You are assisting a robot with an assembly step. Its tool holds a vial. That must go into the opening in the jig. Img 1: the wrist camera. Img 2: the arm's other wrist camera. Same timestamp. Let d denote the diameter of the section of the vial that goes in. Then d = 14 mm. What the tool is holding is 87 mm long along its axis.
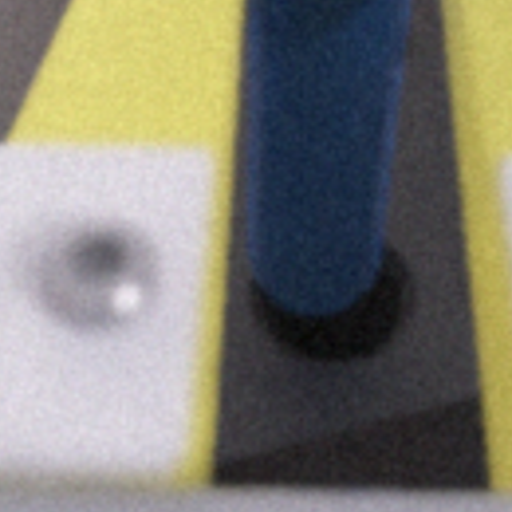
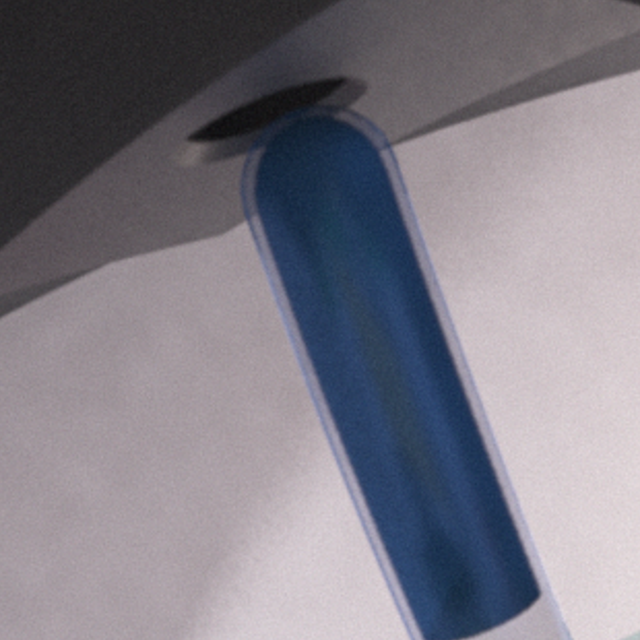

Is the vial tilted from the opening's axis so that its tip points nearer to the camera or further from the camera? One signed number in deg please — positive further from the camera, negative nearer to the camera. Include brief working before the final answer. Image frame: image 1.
If it were straight, the vial would be seen about 36° from end-on
It's seen about 35° from end-on
Its back end leans 36 - 35 = 1° nearer to the camera, so its tip points further from the camera
Answer: 1
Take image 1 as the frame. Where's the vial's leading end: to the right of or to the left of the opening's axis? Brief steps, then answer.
Tip at (312,282), opening at (332,290)
Gap along the axis ≈ 0.2 mm
Pushed straight in, it lands at (312,283)
Its miss has a component of 20.9 px to the left
Scale that way ≈ 9.31 px/mm
Offset = 20.9 / 9.31 = 2.2 mm
Answer: left
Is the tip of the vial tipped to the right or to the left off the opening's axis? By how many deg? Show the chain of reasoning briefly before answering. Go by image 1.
Tip at (312,282)
30 mm back along its center line: (324,87)
If it were straight, that would be at (323,85)
The difference has a component of 1.8 px to the right
At about 10.7 px/mm, that's 1.8 / 10.7 = 0.2 mm
Its back end leans asin(0.2 / 30) = 0° that way
Answer: 0°
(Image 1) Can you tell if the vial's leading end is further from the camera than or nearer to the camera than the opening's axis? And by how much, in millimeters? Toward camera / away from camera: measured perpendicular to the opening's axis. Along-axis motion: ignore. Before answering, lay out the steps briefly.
Image 1: tip at (312,282), opening at (332,290)
Image 2: tip at (296,113), opening at (270,121)
Let g be the gap along the axis, d the offset away from image 1's camera, and s the offset to the right in image 1
s ≈ -2.2 mm
In image 1 it looks 0.6 mm out along the axis: 0.58 g + 0.81 d + 0.01 s = 0.6
In image 2 it looks 0.1 mm out along the axis: 0.97 g + 0.23 d + 0.08 s = 0.1
Solving: g = 0.1 mm, d = 0.7 mm
Answer: further, 0.7 mm
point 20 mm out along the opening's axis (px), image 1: (341,166)
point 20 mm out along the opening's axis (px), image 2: (344,330)
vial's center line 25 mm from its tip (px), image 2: (388,375)
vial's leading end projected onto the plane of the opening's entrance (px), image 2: (295,112)
